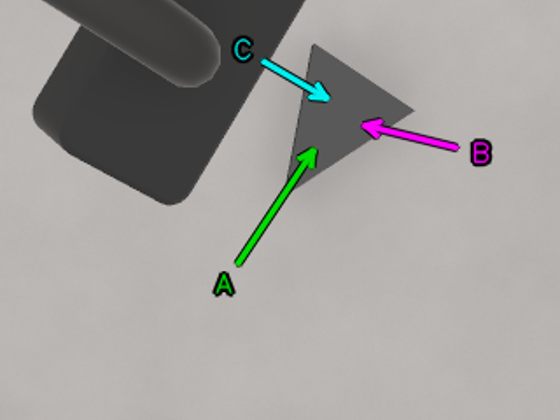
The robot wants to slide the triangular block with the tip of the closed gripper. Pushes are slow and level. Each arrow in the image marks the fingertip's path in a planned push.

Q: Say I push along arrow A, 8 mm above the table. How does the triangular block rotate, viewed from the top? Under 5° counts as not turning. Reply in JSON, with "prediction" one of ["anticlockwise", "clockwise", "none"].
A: {"prediction": "none"}

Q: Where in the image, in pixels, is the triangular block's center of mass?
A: (336, 116)

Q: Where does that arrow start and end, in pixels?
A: From (238, 263) to (313, 150)
